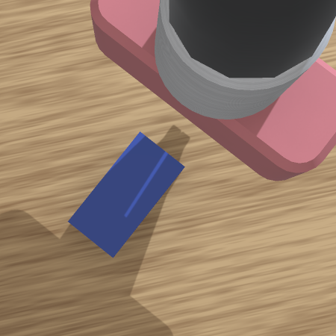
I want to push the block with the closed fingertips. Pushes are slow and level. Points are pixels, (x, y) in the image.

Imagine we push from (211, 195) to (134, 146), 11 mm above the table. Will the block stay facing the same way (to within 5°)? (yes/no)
no
